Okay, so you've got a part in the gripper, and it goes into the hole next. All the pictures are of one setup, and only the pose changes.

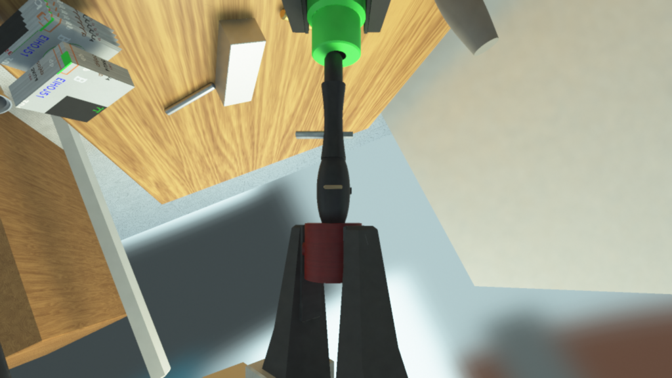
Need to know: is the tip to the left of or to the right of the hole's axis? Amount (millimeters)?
0.9 mm left
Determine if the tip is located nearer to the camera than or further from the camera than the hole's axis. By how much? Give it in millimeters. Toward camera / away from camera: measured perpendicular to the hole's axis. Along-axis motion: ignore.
0.8 mm nearer
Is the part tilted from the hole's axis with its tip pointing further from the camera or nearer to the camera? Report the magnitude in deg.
0°
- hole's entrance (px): x=336, y=56
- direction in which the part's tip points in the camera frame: [0.00, -1.00, 0.10]

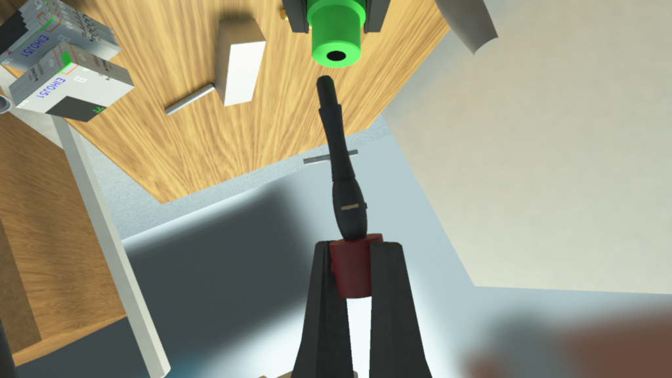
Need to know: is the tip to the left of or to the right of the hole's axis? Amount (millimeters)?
3.8 mm left
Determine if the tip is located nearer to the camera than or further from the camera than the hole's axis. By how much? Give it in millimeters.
2.3 mm further
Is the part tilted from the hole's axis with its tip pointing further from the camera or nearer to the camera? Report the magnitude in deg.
2° nearer
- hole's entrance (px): x=336, y=56
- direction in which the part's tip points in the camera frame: [-0.19, -0.98, 0.05]

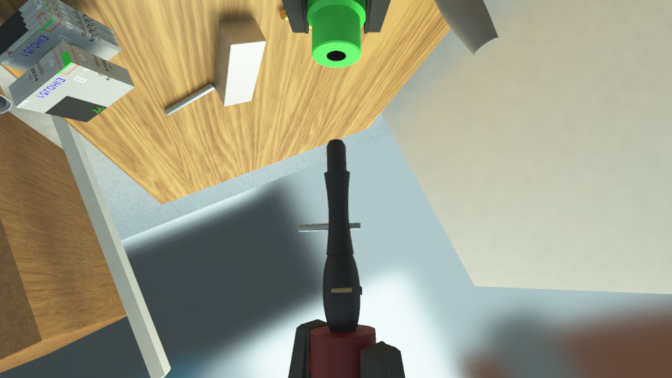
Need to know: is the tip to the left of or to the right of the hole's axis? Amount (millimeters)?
0.1 mm left
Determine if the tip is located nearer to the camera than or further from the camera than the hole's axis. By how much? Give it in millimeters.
1.7 mm nearer
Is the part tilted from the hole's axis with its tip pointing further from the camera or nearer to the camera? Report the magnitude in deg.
9° further
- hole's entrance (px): x=336, y=56
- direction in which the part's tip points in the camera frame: [-0.04, -0.97, 0.25]
